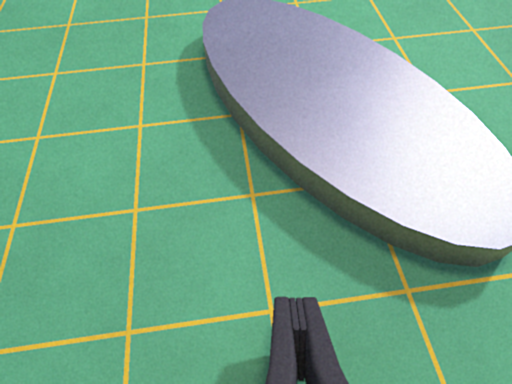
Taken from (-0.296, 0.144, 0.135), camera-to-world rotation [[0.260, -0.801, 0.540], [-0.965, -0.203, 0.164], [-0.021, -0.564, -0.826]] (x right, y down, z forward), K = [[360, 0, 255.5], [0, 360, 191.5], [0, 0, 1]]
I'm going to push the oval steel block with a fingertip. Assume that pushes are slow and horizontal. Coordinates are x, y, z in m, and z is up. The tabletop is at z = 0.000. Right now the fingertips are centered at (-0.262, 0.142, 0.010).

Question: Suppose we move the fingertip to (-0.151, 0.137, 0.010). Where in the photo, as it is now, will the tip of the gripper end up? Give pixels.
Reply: (349, 104)

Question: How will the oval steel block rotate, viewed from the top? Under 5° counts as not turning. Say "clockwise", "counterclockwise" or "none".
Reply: counterclockwise
